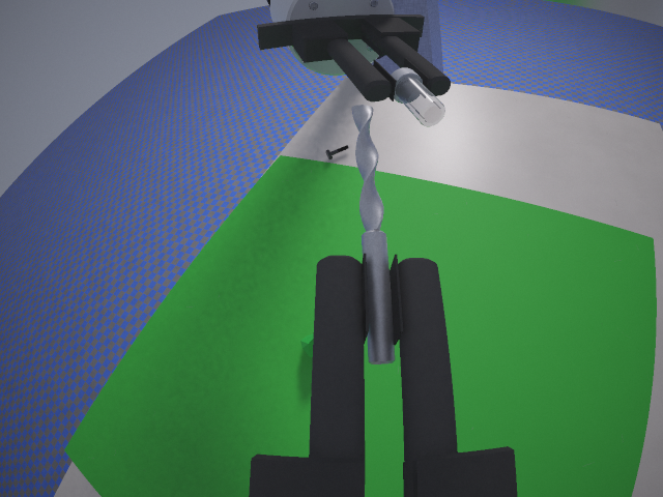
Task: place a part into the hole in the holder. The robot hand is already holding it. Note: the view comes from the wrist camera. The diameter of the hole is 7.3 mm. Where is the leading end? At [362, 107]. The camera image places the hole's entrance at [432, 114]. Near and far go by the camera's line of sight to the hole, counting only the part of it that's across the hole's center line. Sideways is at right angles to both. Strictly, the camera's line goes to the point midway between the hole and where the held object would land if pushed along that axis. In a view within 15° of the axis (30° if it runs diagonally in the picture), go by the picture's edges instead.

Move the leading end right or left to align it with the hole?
right
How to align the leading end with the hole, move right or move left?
right
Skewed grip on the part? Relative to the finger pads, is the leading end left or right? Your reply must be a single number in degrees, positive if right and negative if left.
-4
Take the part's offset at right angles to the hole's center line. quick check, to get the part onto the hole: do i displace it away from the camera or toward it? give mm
away from the camera, 23 mm
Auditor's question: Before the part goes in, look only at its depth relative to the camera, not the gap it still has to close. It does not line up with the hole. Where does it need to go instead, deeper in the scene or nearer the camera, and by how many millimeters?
Deeper in the scene, 23 mm
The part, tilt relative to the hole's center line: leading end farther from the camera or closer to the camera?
closer
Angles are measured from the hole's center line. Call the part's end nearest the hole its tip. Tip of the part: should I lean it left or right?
Left.
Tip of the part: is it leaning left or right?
Right.
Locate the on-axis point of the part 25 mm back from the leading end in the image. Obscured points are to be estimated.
[369, 176]
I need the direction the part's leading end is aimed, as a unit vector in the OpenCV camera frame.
[-0.04, -0.96, 0.28]
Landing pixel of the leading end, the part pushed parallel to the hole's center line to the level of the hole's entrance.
[361, 106]
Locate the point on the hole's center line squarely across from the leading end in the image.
[434, 116]
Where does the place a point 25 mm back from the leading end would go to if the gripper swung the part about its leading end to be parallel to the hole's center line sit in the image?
[395, 153]
